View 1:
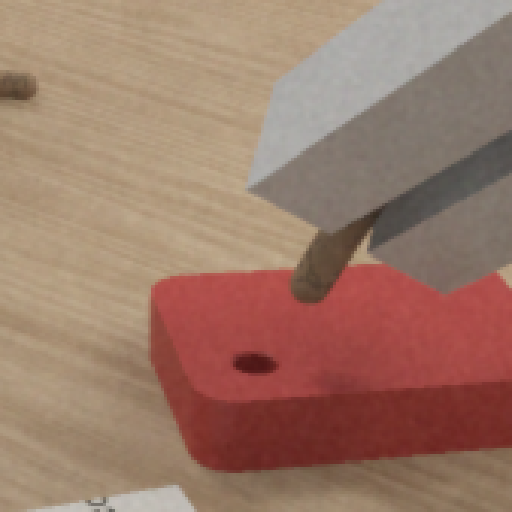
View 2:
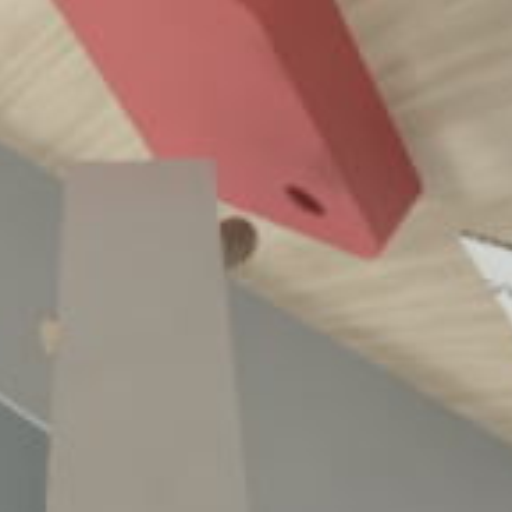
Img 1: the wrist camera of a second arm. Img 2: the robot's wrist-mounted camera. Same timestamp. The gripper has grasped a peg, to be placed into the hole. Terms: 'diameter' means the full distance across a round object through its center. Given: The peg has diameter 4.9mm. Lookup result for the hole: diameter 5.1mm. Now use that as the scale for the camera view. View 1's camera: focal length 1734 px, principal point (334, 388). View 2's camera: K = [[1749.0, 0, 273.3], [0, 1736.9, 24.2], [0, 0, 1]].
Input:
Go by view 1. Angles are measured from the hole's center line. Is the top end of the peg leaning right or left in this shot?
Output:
Right.

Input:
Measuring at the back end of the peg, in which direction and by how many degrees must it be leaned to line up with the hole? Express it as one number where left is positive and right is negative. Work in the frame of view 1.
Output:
+28°

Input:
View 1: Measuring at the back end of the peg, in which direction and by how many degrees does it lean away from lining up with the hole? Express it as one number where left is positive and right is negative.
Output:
-28°

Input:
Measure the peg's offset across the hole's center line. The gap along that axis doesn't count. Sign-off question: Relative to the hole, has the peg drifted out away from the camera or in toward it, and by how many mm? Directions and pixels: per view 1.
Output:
Out away from the camera, 1 mm

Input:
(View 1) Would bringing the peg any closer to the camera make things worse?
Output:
No

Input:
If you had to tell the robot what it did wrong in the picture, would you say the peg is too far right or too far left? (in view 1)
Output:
I'd say it's too far right.

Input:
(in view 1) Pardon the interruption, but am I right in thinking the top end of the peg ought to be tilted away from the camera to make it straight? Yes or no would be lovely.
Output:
No

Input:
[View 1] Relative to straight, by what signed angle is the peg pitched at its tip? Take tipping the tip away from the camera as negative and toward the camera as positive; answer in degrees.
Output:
+9°

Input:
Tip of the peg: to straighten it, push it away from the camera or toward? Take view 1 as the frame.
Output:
Away
